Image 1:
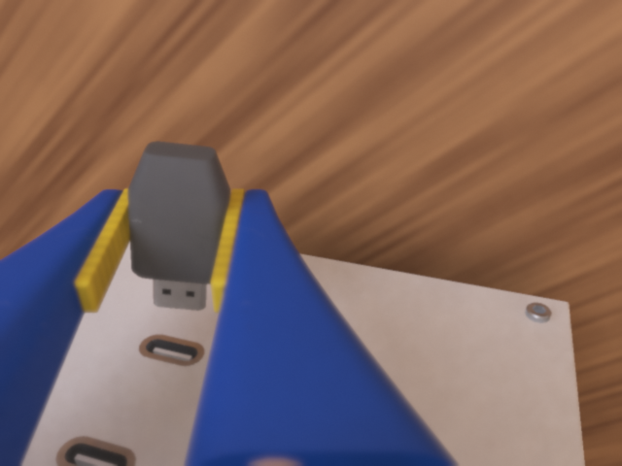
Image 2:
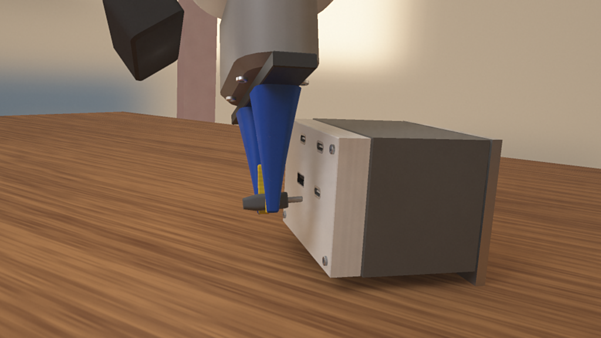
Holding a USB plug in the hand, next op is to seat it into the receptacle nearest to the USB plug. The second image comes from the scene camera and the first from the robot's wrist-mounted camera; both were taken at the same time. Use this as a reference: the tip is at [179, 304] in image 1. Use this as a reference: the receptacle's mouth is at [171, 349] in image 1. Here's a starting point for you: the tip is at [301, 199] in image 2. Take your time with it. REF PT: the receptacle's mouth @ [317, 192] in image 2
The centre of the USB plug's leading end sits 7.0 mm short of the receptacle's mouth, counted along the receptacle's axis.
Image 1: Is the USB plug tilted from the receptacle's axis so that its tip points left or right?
Left

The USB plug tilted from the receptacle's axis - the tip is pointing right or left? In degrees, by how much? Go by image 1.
7° left

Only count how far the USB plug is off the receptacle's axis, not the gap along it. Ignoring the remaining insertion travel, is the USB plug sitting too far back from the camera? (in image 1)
Yes.

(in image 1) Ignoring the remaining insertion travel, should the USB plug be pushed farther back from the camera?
No.

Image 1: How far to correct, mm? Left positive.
2.5 mm

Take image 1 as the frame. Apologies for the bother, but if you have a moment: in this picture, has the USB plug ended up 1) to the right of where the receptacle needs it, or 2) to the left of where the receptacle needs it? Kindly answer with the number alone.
1

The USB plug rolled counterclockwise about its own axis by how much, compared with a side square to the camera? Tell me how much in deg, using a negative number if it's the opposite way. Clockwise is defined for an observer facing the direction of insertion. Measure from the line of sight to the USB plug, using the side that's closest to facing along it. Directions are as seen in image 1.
-11

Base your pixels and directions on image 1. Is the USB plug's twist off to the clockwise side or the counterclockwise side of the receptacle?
counterclockwise

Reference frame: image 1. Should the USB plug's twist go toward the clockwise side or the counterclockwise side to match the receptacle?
clockwise

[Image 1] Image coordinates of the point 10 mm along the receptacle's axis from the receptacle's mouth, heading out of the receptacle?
[162, 303]

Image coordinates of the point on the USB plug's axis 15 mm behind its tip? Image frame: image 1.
[180, 223]

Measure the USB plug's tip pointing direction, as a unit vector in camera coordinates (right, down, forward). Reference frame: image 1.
[-0.12, 0.86, 0.50]

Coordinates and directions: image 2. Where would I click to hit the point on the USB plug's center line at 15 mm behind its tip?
[268, 201]

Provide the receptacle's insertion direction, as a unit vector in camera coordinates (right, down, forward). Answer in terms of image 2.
[0.96, 0.00, 0.27]

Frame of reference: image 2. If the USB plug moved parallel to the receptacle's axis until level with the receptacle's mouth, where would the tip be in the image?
[316, 198]

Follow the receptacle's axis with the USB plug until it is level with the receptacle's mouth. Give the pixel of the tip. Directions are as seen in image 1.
[185, 336]
